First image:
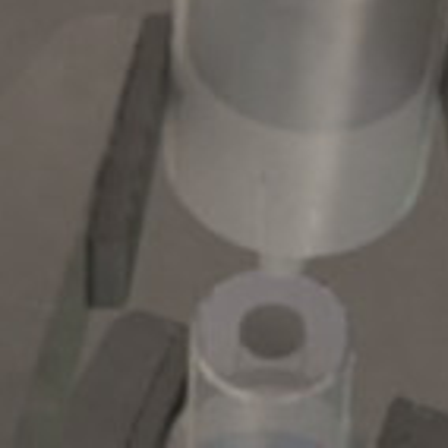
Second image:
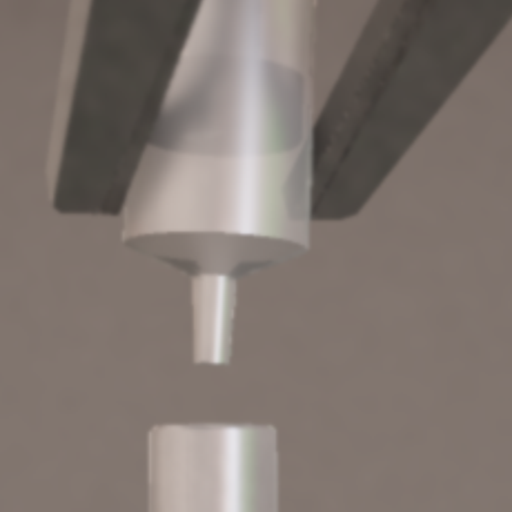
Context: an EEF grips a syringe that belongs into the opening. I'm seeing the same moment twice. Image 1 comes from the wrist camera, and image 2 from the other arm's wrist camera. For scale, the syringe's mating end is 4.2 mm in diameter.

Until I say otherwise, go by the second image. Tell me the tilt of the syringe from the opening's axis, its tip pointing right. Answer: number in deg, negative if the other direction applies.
-2
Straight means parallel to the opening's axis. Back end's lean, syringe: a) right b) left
a
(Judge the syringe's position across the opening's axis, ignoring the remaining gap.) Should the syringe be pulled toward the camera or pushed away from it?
pulled
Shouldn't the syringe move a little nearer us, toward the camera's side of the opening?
Yes
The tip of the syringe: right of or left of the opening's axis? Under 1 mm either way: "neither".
neither
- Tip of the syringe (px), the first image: [282, 259]
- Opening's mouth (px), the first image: [272, 331]
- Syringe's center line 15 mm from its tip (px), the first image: [300, 114]
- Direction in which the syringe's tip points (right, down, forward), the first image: [-0.12, 0.80, 0.59]
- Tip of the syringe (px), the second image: [211, 363]
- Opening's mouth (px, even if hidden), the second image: [213, 426]
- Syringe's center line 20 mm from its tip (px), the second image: [219, 157]
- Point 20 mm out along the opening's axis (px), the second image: [212, 216]
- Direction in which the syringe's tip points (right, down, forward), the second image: [-0.03, 0.99, -0.13]
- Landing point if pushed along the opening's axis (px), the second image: [211, 427]
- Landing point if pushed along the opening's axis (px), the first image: [278, 313]
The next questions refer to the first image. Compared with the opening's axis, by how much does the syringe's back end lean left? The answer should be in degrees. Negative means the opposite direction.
-2
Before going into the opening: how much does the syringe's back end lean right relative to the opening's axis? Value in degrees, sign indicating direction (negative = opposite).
2
